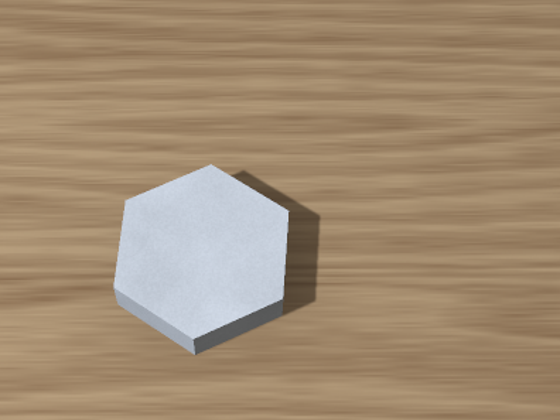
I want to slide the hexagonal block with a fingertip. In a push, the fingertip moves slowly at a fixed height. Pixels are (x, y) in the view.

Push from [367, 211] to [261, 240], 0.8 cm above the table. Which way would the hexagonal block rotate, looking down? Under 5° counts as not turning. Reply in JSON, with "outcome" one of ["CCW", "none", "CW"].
{"outcome": "none"}
